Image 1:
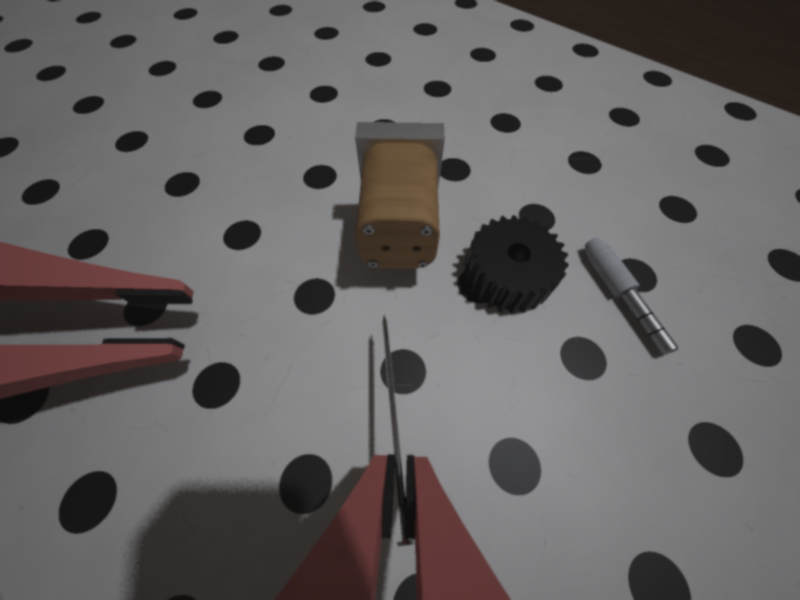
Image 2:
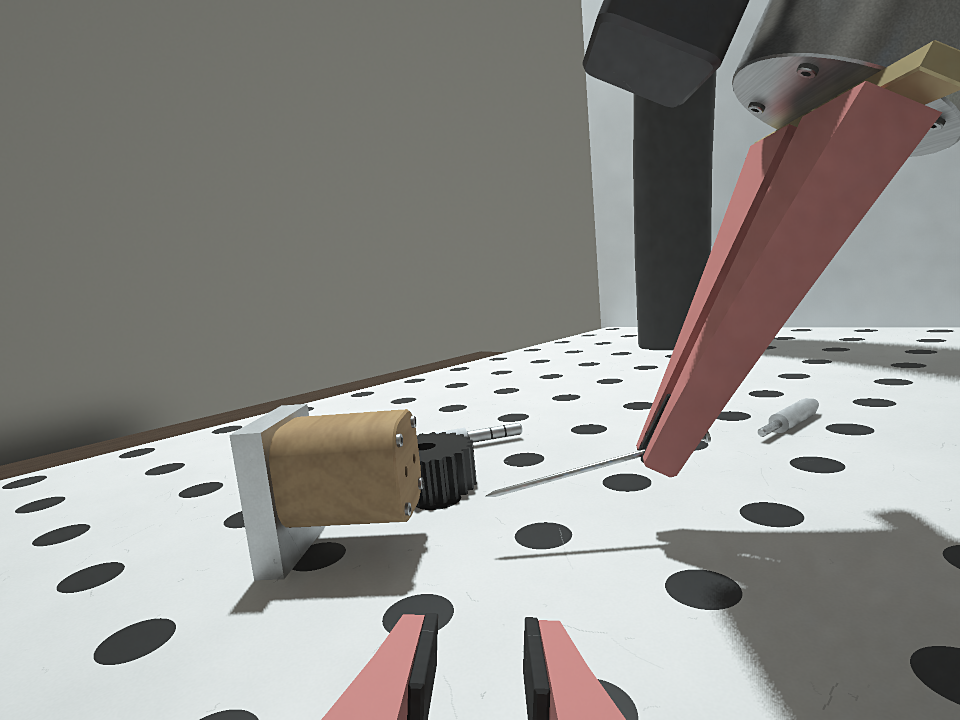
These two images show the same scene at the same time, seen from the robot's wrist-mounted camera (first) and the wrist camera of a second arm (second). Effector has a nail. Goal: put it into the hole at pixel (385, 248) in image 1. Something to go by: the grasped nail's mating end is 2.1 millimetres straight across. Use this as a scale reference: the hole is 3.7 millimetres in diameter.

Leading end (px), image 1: (383, 314)
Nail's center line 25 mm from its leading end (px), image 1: (389, 373)
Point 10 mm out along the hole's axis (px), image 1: (384, 269)
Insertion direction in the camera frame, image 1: [0.02, -0.89, 0.46]
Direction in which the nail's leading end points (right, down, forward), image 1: [-0.11, -0.80, 0.60]
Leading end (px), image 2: (485, 496)
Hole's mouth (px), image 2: (406, 471)
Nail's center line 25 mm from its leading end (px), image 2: (560, 475)
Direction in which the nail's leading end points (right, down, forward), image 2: [-0.96, 0.27, 0.00]
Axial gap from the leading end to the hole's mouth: 24.5 mm
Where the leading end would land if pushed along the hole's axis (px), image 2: (409, 500)
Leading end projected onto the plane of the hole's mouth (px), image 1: (386, 262)
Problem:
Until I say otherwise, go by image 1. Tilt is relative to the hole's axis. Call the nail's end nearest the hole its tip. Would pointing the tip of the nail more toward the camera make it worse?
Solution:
No
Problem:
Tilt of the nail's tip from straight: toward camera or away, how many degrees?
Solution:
Away, 10°
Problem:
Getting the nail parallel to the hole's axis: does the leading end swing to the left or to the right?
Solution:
Right
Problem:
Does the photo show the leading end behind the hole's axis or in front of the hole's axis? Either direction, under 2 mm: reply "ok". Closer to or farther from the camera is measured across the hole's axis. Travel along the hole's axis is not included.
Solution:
Behind
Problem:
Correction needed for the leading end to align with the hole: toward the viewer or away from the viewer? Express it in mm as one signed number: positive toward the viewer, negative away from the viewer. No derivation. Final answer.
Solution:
9.9
